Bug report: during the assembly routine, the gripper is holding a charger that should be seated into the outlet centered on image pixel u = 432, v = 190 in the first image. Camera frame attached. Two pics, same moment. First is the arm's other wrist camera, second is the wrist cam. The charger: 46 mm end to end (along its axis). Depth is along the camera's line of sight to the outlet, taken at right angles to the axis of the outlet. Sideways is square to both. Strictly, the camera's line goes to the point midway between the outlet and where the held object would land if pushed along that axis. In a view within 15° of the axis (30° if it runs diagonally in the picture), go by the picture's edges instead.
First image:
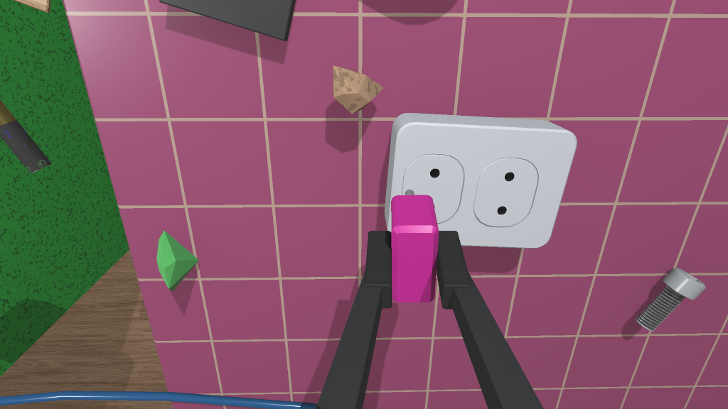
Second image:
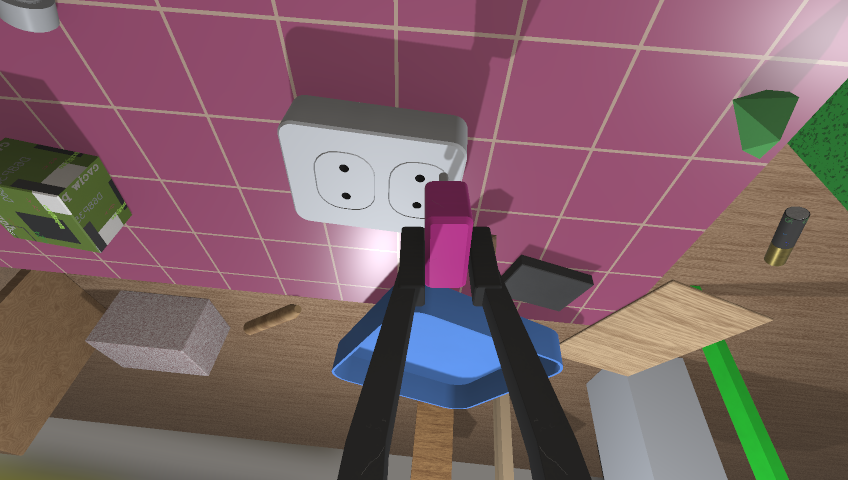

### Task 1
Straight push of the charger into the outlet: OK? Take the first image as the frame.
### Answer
No. Tilt the charger's back end 7° right and 5° towards the camera, pivoting on its tip. Twist it 6° clockwise, as seen from its back end. Shift the charger 14 mm right and 2 mm towards the camera. Then guide it straight in.
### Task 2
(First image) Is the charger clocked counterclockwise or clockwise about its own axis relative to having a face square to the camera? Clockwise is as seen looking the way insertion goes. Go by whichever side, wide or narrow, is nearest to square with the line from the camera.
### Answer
clockwise
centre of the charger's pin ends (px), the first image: x=409, y=209
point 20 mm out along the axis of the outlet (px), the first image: x=440, y=206
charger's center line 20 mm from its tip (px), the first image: x=411, y=232
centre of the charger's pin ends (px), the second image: x=442, y=192
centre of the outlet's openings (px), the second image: x=418, y=192
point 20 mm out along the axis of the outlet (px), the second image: x=414, y=220
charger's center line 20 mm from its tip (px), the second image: x=444, y=217
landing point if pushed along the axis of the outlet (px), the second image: x=443, y=183
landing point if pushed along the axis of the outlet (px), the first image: x=407, y=204
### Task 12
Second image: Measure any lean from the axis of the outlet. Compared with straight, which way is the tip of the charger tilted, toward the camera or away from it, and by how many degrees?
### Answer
Away from the camera, 7°
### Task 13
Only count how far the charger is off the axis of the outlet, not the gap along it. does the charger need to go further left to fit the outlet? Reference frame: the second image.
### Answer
yes
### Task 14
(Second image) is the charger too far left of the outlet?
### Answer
no
